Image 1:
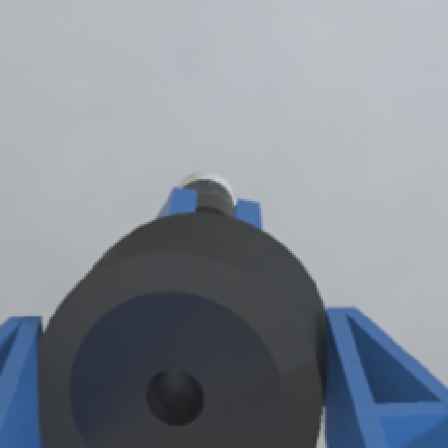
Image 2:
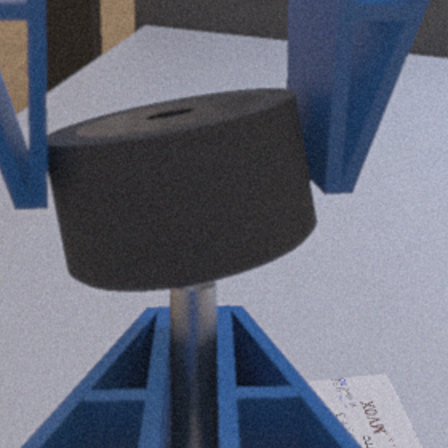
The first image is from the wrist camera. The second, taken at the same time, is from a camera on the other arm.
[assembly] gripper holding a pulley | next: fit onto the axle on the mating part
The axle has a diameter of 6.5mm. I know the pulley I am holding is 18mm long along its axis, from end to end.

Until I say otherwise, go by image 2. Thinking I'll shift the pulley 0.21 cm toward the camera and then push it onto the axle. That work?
Not yet. That move goes the wrong way. Tilt the pulley's rear end 10° right and 4° away from the camera, pivoting on its leading end. Shift the pulley 0.21 cm away from the camera. Then push it straight on.
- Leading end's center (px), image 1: (202, 336)
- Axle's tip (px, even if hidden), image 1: (204, 306)
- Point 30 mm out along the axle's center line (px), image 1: (204, 396)
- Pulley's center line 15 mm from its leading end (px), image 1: (180, 385)
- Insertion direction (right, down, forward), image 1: [-0.05, -0.05, 1.00]
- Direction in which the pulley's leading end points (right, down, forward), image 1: [0.13, -0.09, 0.99]
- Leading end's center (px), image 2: (193, 244)
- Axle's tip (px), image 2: (193, 281)
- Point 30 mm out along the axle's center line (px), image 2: (190, 62)
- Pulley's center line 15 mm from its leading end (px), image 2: (173, 136)
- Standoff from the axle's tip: 0.55 cm
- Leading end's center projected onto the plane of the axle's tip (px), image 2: (194, 285)
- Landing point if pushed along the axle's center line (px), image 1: (202, 322)
